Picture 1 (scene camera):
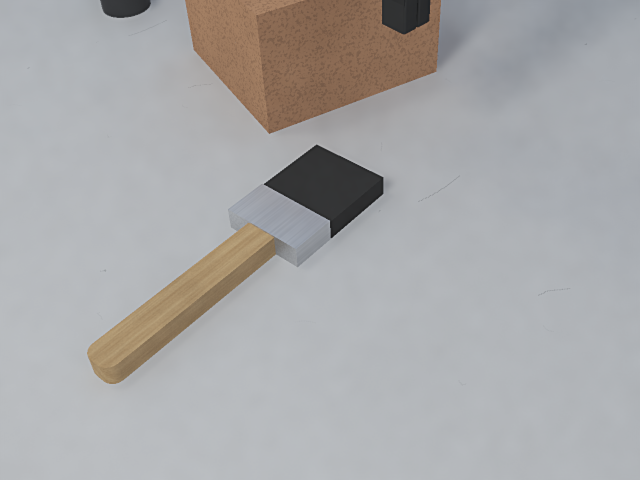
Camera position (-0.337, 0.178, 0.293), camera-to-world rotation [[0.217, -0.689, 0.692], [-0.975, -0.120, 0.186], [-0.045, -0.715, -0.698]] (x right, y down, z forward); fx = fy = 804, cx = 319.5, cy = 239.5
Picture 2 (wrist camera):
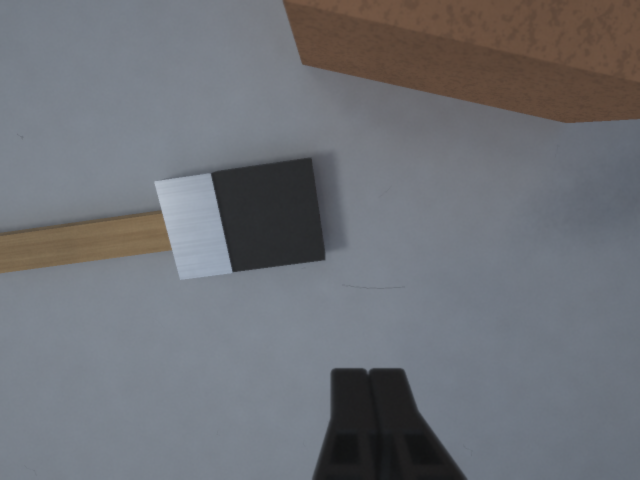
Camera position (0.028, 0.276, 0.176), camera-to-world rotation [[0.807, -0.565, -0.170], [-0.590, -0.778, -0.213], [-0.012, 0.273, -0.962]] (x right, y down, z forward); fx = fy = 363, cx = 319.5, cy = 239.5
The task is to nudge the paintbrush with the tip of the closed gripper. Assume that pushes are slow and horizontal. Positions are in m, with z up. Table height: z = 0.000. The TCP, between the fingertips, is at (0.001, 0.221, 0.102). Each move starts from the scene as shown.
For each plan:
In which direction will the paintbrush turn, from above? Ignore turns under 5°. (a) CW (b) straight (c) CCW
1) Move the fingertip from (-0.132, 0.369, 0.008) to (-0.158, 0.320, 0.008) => c
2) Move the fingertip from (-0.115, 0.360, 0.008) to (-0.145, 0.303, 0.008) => c
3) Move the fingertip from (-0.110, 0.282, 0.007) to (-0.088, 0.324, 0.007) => a
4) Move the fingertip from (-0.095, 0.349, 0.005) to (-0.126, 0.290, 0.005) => c
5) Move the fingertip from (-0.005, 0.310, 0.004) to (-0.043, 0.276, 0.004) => a
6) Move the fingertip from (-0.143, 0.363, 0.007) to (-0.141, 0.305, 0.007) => c
